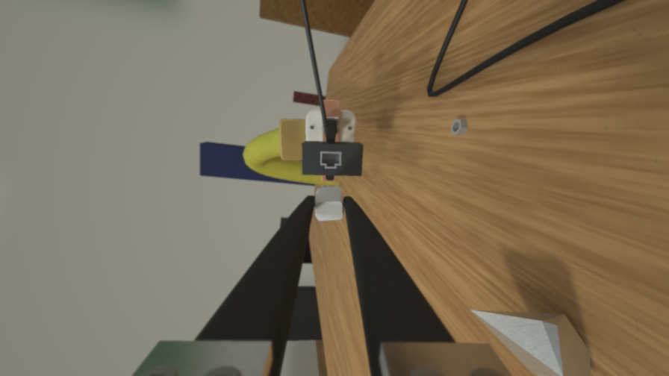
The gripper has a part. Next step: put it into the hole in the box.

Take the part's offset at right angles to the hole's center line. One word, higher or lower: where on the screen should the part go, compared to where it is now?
higher
